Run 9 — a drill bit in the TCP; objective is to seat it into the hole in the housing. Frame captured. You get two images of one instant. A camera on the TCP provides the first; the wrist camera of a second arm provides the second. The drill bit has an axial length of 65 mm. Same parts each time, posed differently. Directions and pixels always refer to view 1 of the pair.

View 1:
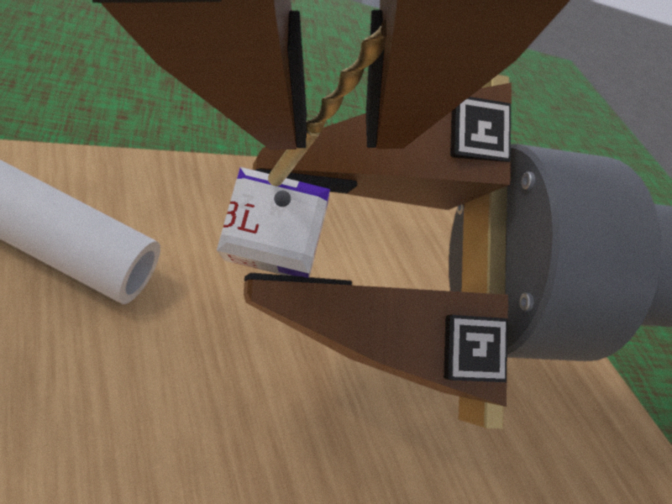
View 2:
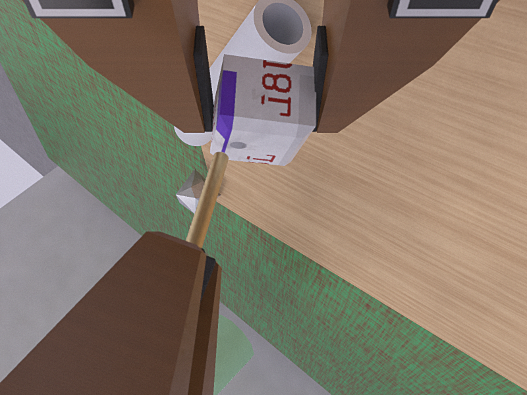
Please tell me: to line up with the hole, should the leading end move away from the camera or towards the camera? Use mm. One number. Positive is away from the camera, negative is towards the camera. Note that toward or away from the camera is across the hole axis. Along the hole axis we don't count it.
-4.7
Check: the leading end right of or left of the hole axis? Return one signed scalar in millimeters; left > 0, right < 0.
+1.2
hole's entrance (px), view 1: [282, 198]
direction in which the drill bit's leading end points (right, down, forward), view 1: [-0.37, 0.29, 0.88]

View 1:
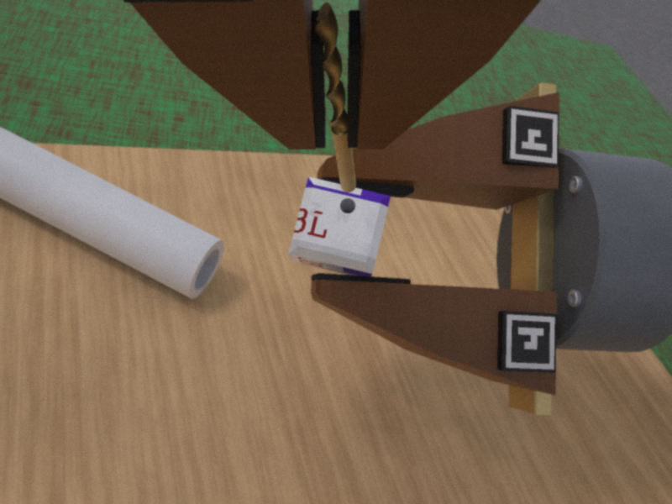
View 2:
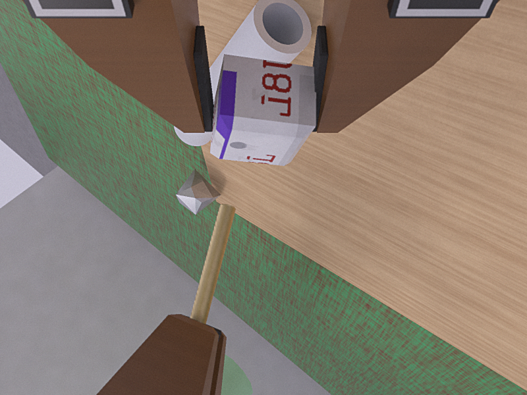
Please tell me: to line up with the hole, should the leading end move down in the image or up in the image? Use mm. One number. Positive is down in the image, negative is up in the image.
+1.6
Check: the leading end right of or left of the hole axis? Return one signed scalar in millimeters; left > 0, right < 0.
0.0
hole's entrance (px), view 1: [347, 205]
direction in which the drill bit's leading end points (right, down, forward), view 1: [0.09, 0.35, 0.93]

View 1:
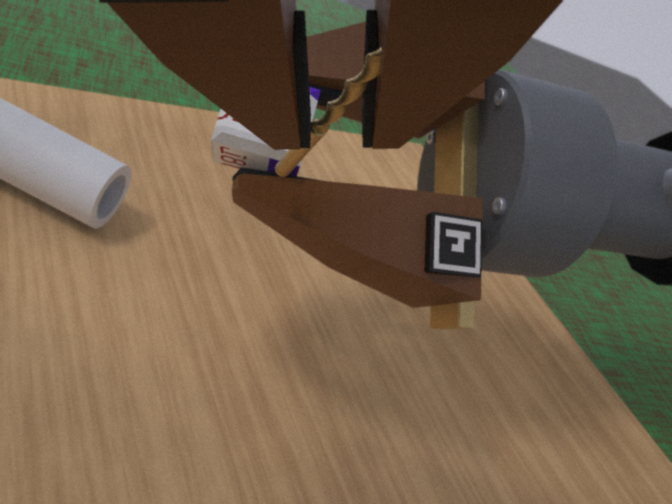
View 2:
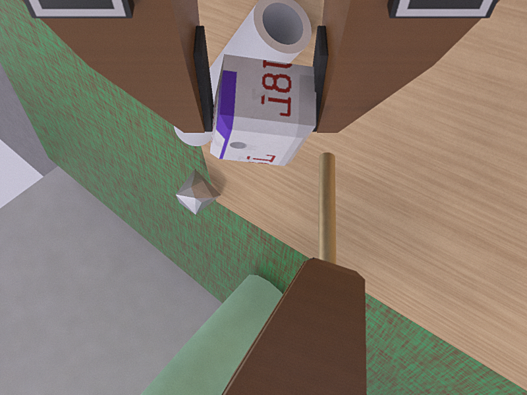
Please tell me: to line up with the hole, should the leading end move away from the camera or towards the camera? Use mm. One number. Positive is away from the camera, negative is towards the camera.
+21.8
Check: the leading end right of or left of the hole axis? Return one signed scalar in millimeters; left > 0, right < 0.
-5.4
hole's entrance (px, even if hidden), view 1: [276, 94]
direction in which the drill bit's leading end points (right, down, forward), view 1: [-0.35, 0.20, 0.92]

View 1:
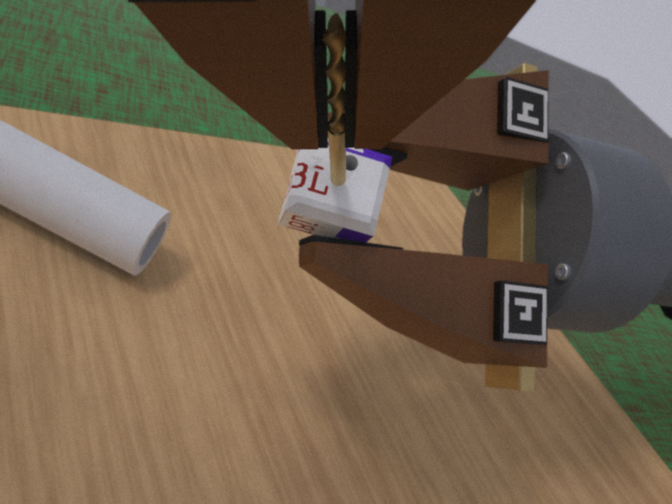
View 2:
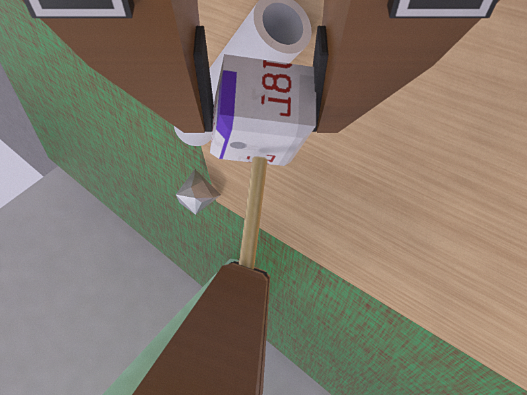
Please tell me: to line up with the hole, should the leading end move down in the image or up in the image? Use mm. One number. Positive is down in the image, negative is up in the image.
-5.5
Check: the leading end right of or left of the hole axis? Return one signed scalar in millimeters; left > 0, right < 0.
+3.6
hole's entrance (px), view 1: [350, 162]
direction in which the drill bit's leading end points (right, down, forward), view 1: [0.02, 0.28, 0.96]
